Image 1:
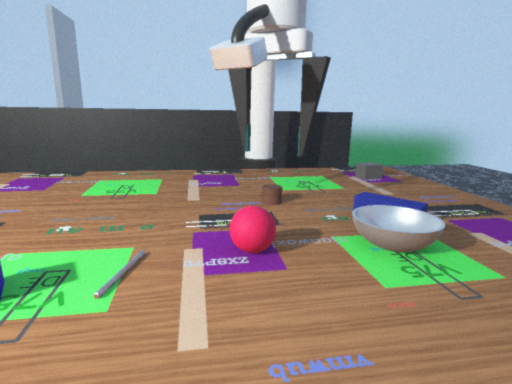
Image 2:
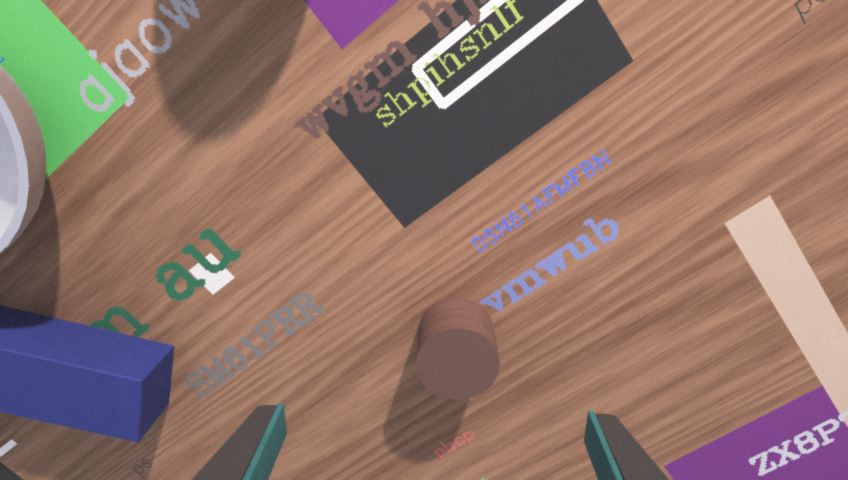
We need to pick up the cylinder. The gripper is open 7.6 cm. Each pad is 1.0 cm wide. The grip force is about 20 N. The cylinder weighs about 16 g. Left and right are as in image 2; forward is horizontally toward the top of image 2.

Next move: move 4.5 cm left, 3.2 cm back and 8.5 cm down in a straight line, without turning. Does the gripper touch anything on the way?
Yes.
